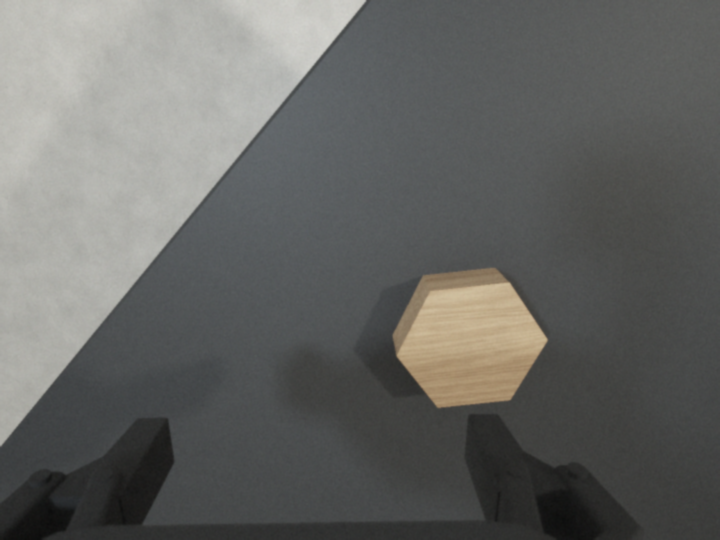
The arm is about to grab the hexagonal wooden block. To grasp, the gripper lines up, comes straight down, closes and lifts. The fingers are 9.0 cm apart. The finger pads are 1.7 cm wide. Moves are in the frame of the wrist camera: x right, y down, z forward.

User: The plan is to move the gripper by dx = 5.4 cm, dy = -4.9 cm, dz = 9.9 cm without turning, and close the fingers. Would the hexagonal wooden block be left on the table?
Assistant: Yes

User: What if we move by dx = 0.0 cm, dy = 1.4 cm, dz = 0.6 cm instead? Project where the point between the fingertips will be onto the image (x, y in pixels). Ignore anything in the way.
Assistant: [321, 476]

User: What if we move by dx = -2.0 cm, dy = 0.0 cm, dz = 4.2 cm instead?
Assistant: [279, 400]
